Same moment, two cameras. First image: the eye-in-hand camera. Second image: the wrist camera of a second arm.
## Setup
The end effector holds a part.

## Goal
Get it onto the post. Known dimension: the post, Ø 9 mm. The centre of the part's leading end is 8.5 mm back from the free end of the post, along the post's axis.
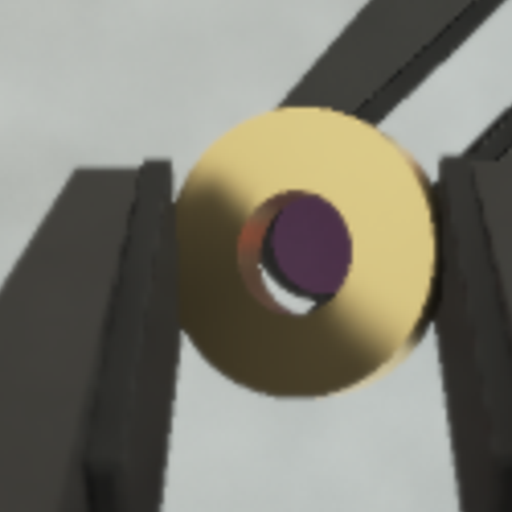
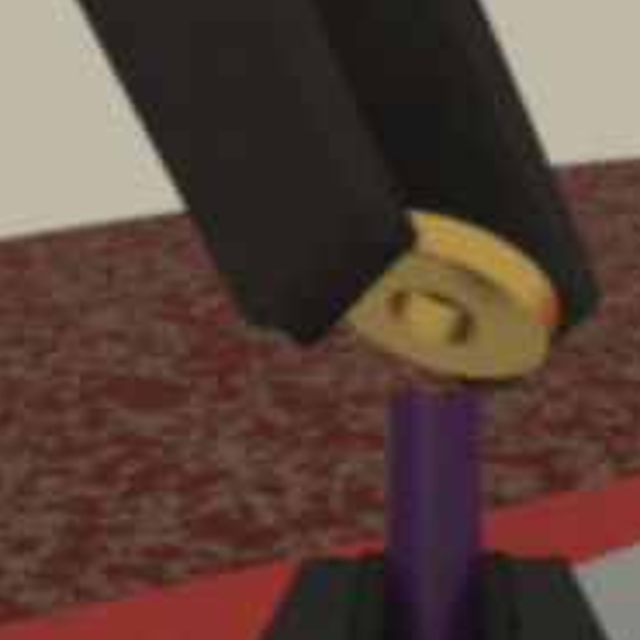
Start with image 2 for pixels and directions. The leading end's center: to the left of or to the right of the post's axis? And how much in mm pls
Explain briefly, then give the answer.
Leading end at (433, 317), post at (434, 401)
Gap along the axis ≈ 8.5 mm
Pushed straight on, it lands at (433, 404)
Its miss has a component of 1.0 px left
Scale that way ≈ 10.62 px/mm
Offset = 1.0 / 10.62 = 0.1 mm
Final answer: 0.1 mm left
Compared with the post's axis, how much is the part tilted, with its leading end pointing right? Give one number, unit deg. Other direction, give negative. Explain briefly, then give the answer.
Leading end at (433, 317)
10 mm back along its center line: (466, 235)
If it were straight, that would be at (433, 220)
The difference has a component of 32.7 px right
At about 10.12 px/mm, that's 32.7 / 10.12 = 3.2 mm
Its tail end leans asin(3.2 / 10) = 19° that way, so its leading end points left
Final answer: -19
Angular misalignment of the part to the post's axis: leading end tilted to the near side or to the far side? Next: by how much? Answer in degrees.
13° to the near side
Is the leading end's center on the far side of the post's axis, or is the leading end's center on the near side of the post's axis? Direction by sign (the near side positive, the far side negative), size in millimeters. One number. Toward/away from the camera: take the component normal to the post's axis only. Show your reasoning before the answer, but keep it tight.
Leading end at (433, 317), post at (434, 401)
Gap along the axis ≈ 8.5 mm
Pushed straight on, it lands at (433, 404)
Its miss has a component of 3.1 px to the far side
Scale that way ≈ 2.24 px/mm
Offset = 3.1 / 2.24 = 1.4 mm
Final answer: -1.4
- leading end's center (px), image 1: (315, 255)
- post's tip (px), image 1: (325, 240)
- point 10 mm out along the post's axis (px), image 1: (327, 243)
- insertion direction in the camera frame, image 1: [0.00, 0.08, 1.00]
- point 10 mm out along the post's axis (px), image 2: (434, 298)
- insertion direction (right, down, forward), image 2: [0.00, 0.99, -0.15]
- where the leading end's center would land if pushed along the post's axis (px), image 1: (314, 253)
